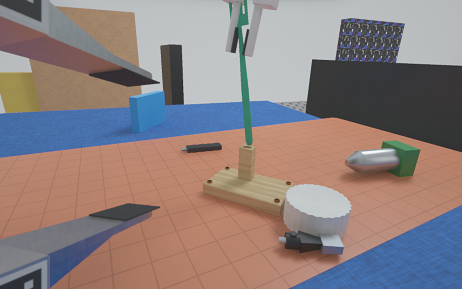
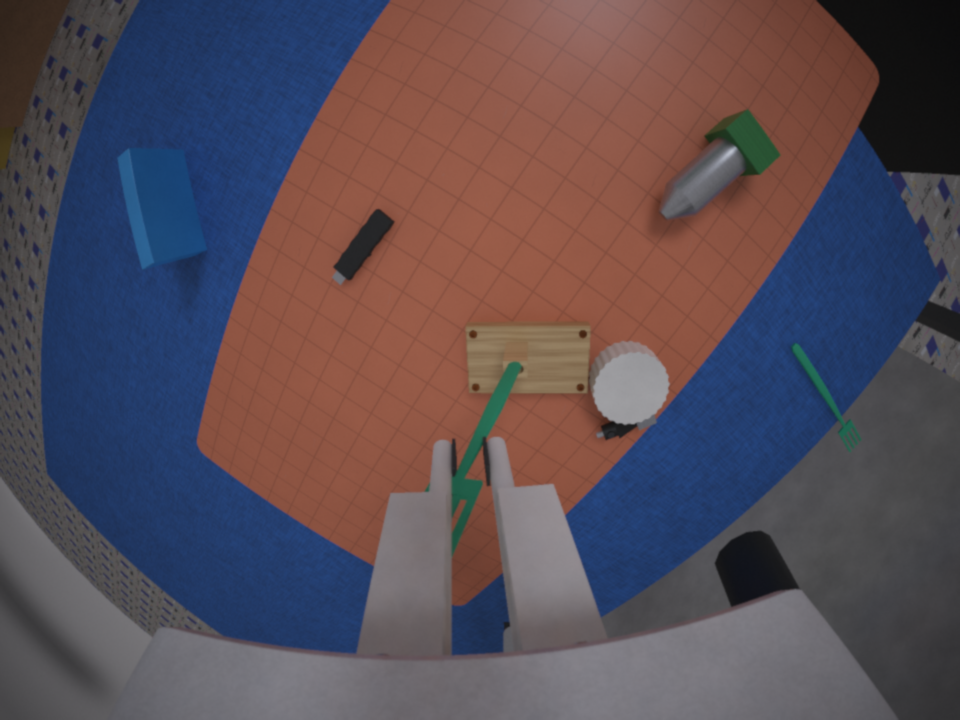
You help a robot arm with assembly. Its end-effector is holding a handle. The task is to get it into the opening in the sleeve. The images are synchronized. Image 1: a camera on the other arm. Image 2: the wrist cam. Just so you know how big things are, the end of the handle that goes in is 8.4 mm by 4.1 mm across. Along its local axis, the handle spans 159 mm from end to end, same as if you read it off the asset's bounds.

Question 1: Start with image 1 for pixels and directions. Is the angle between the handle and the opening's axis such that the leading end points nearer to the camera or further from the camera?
nearer

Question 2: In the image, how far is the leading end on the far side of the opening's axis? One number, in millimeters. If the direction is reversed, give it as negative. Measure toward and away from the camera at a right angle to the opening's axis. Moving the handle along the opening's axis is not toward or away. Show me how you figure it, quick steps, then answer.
Image 1: leading end at (249, 145), opening at (247, 147)
Image 2: leading end at (515, 363), opening at (515, 369)
Let g be the gap along the axis, d the offset away from image 1's camera, and s the offset to the right in image 1
s ≈ 2.0 mm
In image 1 it looks 2.4 mm out along the axis: 0.94 g + 0.34 d = 2.4
In image 2 it looks -3.6 mm out along the axis: 0.37 g - 0.82 d - 0.43 s = -3.6
Solving: g = 1.2 mm, d = 3.9 mm
Answer: 3.9

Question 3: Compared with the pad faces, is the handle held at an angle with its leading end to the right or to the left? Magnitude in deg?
right, 17°

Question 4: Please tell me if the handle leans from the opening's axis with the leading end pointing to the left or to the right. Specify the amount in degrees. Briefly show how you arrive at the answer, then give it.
Leading end at (249, 145)
50 mm back along its center line: (245, 99)
If it were straight, that would be at (251, 99)
The difference has a component of 6.2 px to the left
At about 0.96 px/mm, that's 6.2 / 0.96 = 6.5 mm
Its back end leans asin(6.5 / 50) = 7° that way, so its leading end points to the right
Answer: right, 7°

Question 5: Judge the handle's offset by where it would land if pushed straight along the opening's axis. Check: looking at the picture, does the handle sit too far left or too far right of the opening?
Too far right

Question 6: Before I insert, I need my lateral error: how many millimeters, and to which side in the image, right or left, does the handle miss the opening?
2.0 mm, right
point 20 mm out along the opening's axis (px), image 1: (248, 129)
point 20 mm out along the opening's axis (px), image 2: (514, 382)
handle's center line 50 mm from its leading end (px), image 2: (499, 397)
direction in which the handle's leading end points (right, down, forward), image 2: [0.25, -0.35, 0.90]
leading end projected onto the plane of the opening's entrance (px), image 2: (515, 362)
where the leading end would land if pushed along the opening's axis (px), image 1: (249, 146)

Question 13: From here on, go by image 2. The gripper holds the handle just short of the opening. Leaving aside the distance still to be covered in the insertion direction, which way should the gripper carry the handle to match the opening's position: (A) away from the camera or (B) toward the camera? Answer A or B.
A

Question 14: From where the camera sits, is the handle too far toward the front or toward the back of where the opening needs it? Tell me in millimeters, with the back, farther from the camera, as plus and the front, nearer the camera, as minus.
-4.3 mm
